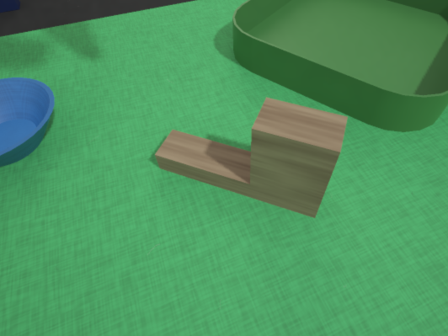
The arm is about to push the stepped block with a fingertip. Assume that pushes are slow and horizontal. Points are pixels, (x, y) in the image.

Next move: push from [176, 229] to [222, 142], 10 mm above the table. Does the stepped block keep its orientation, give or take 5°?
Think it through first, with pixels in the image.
In the image, it goes mostly up.
The center of mass is at [267, 162]. Projected to the push's height, it's at [265, 177].
The push's line passes left of the center of mass.
Pushing up, left of the center of mass, turns it clockwise.
Answer: No.
